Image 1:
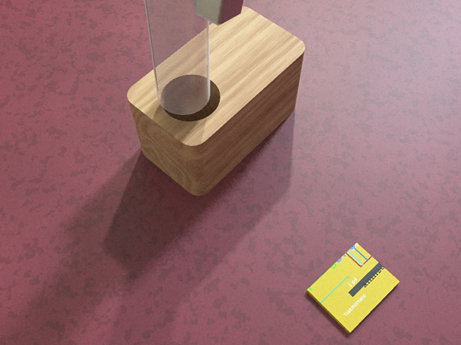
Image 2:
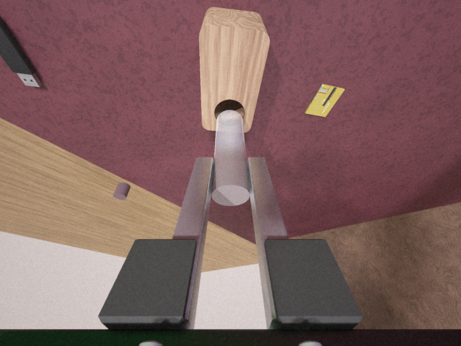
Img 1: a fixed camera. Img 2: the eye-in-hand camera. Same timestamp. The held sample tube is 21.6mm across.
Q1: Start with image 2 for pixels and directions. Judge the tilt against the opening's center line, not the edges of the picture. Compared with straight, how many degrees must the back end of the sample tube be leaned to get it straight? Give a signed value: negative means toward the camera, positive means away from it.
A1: +3°
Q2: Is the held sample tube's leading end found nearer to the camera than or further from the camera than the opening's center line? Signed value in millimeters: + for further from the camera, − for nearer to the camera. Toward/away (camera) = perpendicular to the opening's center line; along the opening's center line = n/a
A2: 4
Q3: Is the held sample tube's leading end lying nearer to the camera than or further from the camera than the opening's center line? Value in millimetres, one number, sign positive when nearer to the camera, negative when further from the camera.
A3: -4
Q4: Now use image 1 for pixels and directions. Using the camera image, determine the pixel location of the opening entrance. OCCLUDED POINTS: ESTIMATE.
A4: [190, 97]
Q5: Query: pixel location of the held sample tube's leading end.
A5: [183, 95]
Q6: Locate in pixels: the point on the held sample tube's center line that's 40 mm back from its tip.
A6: [178, 20]
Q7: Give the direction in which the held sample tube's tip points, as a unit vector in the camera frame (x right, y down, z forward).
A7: [-0.03, 0.54, 0.84]
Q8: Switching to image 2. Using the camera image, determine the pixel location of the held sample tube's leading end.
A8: [229, 121]
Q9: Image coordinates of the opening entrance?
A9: [229, 113]
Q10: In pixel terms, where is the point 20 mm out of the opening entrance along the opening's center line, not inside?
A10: [229, 129]
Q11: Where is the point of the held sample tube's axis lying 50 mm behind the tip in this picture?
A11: [230, 165]
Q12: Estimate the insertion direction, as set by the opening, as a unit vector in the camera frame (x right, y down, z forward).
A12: [0.00, -0.79, 0.61]
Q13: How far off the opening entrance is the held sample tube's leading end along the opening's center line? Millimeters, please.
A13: 5 mm
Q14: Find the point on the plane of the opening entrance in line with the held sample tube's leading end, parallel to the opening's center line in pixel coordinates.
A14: [229, 117]
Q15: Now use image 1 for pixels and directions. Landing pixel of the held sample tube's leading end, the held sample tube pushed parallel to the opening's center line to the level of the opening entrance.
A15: [184, 103]
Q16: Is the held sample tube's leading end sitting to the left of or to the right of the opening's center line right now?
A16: left
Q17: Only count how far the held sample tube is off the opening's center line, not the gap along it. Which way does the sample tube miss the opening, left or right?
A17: left
